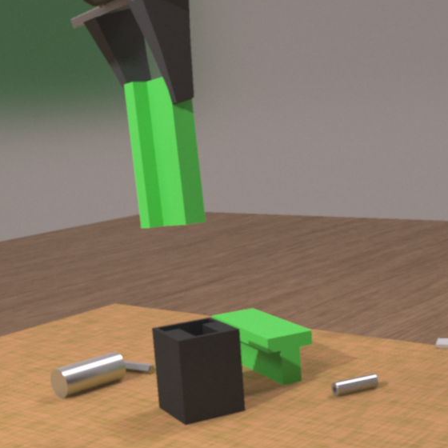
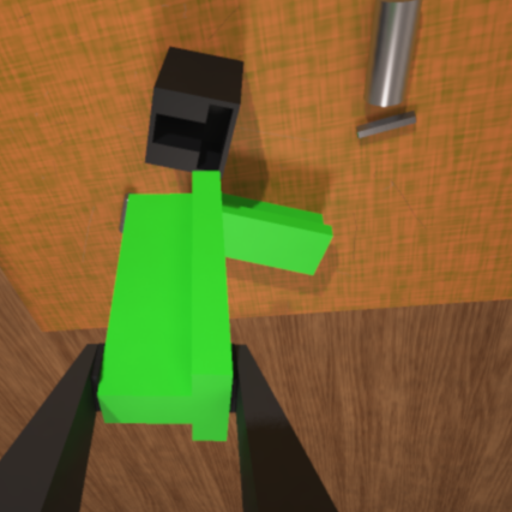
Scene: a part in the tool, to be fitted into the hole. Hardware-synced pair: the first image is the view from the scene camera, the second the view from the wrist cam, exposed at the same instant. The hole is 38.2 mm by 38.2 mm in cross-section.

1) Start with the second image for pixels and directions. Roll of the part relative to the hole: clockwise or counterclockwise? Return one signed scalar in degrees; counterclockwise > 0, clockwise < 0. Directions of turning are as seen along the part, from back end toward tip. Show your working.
Across its tip, its midline runs from (130, 209) to (218, 208)
Matched to the hole, that would run from (130, 203) to (217, 214)
So it's rolled about 10° counterclockwise
=> 10
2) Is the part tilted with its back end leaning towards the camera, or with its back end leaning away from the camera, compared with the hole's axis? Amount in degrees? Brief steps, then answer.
If it were straight, the part would be seen about 37° from end-on
It's seen about 38° from end-on
Its back end leans 38 - 37 = 1° away from the camera, so its tip points towards the camera
=> 1° away
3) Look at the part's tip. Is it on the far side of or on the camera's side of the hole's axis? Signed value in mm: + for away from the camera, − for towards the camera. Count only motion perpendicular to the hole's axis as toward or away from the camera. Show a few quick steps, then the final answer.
The second image: tip at (174, 208), hole at (189, 135)
The first image: tip at (180, 224), hole at (195, 328)
Let g be the gap along the axis, d the offset away from the second image's camera, and s the offset to the right in the second image
s ≈ 0.4 mm
In the second image it looks 30.1 mm out along the axis: 0.48 g + 0.88 d = 30.1
In the first image it looks 67.9 mm out along the axis: 0.97 g + 0.09 d + 0.22 s = 67.9
Solving: g = 70.3 mm, d = -4.1 mm
=> -4.1
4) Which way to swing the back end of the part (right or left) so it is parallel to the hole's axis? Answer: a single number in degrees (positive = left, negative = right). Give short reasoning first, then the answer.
Tip at (174, 208)
50 mm back along its center line: (170, 299)
If it were straight, that would be at (155, 295)
The difference has a component of 15.4 px right
At about 2.91 px/mm, that's 15.4 / 2.91 = 5.3 mm
Its back end leans asin(5.3 / 50) = 6° that way, so its tip points left
=> 6
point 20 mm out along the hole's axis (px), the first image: (192, 299)
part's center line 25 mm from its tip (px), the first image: (175, 185)
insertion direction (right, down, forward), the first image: [0.07, 0.97, 0.22]
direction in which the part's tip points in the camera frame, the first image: [0.11, 0.99, 0.12]
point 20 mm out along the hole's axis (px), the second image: (185, 155)
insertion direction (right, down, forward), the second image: [0.13, -0.68, 0.72]
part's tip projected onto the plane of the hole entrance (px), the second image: (192, 128)
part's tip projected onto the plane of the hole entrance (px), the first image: (188, 329)
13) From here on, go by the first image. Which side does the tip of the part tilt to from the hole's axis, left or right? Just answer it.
right
